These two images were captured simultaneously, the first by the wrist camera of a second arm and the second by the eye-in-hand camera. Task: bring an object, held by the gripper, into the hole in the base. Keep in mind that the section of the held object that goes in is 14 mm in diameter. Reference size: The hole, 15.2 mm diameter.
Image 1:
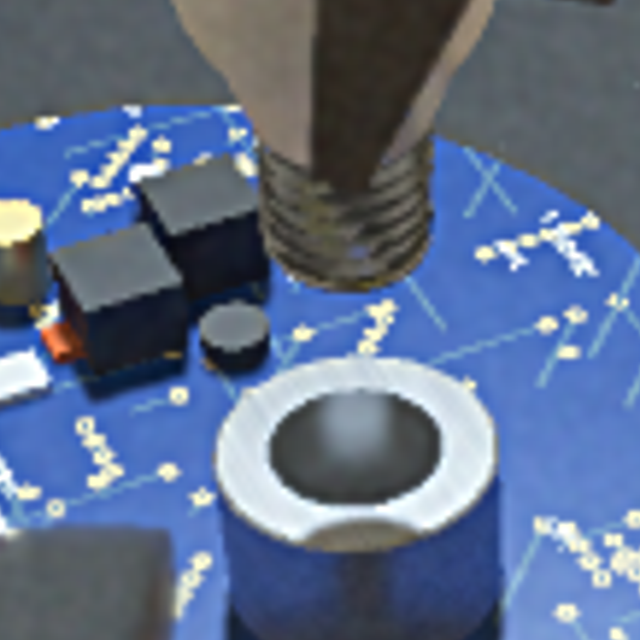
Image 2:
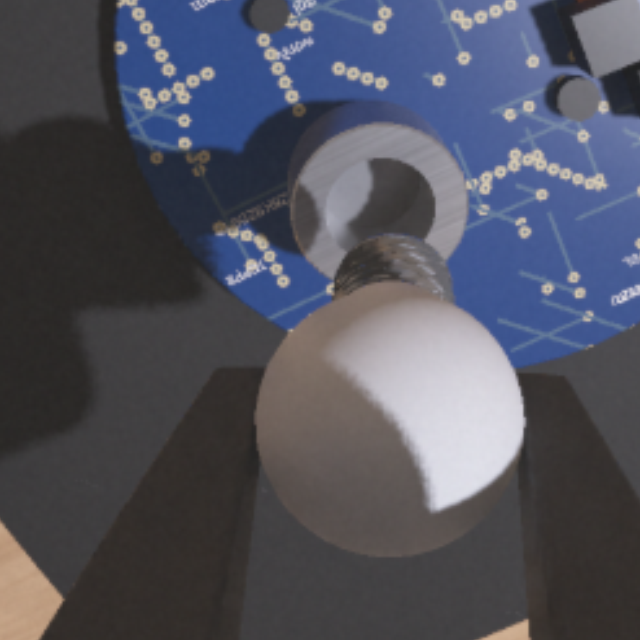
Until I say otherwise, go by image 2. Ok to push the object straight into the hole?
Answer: Not yet. Swing the object's rear end 8° right, pivoting on its leading end. Move the object 1.5 mm right and 0.5 mm to the near side. Then guide it straight in.
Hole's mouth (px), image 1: [355, 447]
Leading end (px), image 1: [348, 235]
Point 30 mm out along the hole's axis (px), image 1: [331, 164]
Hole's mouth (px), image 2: [380, 210]
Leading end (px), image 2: [393, 285]
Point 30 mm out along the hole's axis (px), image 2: [411, 298]
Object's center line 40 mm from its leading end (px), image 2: [388, 493]
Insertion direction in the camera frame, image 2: [-0.14, -0.52, 0.84]
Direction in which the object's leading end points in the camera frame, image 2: [0.00, -0.55, 0.84]
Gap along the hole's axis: 24.1 mm
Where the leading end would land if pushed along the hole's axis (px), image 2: [371, 217]
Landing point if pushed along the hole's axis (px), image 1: [366, 457]
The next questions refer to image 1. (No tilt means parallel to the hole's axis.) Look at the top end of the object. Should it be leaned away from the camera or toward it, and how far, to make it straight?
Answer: Away from the camera, 8 degrees
